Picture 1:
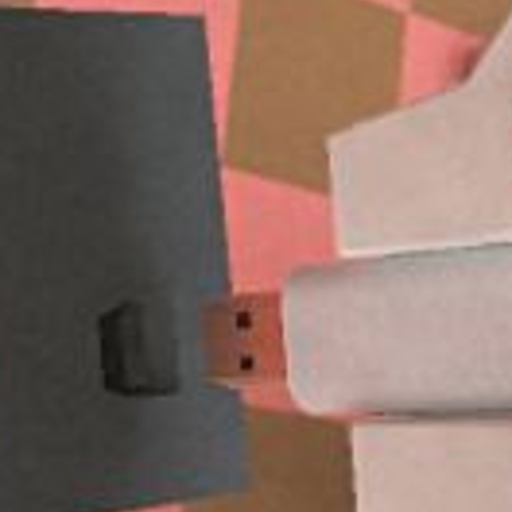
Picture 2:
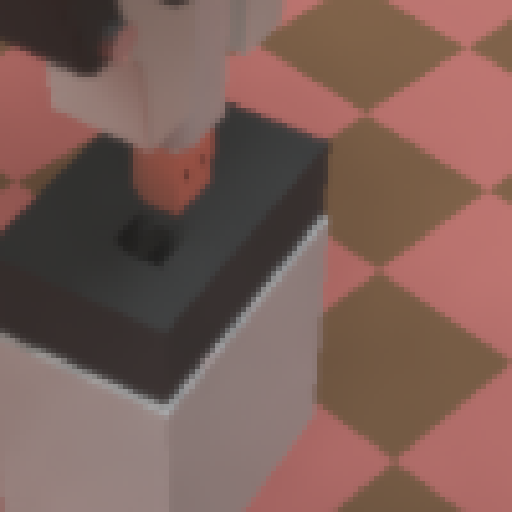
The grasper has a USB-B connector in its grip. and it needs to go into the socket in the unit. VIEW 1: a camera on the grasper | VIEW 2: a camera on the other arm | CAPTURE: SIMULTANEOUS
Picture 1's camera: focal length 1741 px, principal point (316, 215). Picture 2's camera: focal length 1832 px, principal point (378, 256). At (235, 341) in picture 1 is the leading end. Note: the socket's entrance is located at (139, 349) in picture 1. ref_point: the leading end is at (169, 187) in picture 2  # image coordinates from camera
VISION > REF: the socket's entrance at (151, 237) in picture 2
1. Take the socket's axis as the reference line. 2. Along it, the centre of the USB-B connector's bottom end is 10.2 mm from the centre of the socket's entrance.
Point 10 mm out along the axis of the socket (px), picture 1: (206, 344)
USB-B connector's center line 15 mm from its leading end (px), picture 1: (357, 334)
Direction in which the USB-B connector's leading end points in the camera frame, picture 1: [-0.67, 0.09, 0.74]
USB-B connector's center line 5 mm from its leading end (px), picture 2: (170, 159)
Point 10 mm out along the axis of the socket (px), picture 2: (150, 181)
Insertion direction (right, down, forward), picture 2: [-0.07, 0.72, 0.69]
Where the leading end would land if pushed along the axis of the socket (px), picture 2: (169, 244)
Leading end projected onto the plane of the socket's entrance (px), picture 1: (165, 346)
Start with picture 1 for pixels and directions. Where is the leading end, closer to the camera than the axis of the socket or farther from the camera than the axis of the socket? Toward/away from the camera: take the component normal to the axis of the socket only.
Farther
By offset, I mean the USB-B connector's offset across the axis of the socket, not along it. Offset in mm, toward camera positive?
-2.9 mm
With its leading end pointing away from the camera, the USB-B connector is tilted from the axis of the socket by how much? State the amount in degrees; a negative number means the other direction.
-2.2
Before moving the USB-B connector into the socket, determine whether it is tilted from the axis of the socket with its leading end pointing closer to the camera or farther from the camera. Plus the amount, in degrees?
2.2° closer
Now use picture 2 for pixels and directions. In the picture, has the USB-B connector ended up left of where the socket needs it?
No
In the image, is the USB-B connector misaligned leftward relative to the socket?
No
